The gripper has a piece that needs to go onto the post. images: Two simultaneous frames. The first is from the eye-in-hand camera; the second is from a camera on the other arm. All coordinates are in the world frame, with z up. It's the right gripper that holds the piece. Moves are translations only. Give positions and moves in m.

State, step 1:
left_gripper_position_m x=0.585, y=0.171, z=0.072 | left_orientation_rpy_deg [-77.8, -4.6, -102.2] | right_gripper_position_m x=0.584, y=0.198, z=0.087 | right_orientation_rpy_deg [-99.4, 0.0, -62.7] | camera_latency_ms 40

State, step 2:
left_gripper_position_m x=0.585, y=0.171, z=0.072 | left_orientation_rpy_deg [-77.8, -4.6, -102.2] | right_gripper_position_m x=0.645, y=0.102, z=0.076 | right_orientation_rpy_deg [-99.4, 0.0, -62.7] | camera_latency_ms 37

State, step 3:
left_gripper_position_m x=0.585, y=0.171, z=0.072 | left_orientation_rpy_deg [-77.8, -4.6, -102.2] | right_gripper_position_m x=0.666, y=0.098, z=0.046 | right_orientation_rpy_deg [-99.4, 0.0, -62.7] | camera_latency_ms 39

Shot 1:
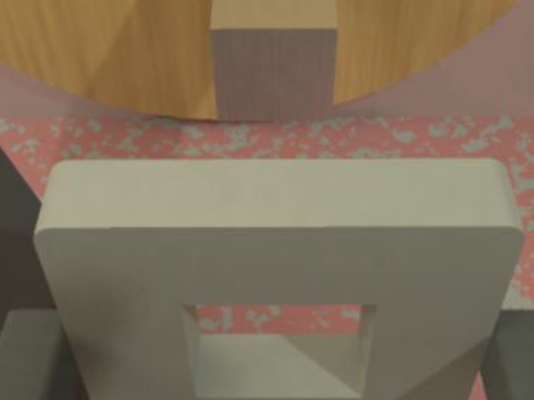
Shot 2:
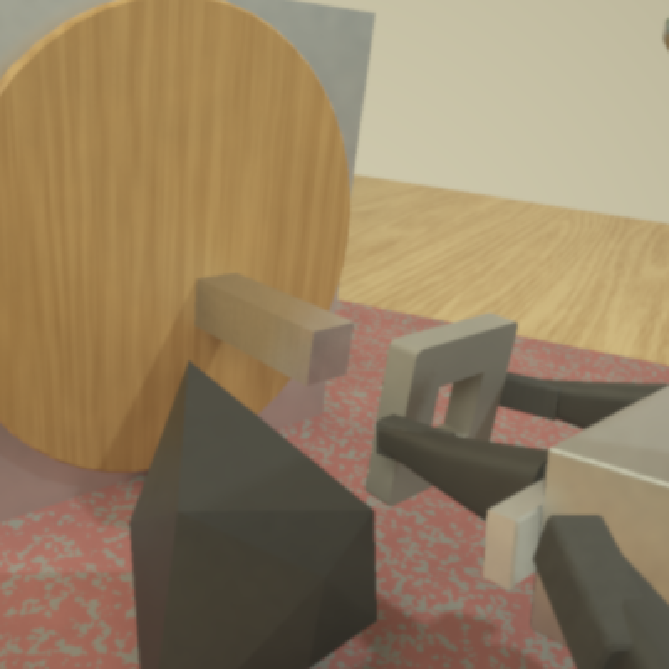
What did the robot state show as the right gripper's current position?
x=0.666, y=0.098, z=0.046
